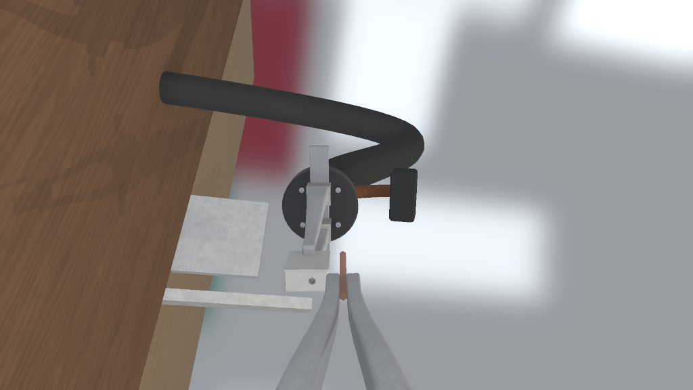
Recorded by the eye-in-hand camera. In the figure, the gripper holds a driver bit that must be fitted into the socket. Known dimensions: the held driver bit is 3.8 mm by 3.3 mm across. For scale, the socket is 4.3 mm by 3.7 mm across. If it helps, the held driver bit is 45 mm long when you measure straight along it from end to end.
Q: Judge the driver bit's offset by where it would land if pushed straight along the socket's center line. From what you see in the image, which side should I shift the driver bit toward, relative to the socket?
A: The left

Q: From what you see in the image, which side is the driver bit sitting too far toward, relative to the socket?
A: The right

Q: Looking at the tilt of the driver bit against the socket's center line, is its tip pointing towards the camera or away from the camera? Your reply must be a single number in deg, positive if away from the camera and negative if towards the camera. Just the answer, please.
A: 0

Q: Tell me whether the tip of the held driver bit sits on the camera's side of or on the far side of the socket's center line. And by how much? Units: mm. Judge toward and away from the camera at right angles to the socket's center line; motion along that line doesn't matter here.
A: 18 mm to the camera's side

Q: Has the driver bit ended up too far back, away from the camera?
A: No

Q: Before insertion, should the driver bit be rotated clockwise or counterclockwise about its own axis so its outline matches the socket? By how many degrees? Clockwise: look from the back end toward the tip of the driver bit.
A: Unclear from this view: somewhere between 13° clockwise and 25° counterclockwise. A closer look or another angle would help.

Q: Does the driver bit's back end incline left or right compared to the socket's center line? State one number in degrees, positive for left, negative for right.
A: 0

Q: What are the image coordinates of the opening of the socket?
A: (311,281)

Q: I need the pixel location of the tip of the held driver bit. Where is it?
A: (342,254)

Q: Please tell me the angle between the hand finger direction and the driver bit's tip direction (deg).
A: 0

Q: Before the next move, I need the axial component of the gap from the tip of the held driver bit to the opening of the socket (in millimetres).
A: 0

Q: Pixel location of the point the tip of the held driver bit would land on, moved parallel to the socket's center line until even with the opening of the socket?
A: (342,253)

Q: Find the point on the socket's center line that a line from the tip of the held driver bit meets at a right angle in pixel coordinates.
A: (311,281)

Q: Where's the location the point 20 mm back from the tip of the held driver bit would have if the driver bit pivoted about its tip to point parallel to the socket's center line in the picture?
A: (343,270)
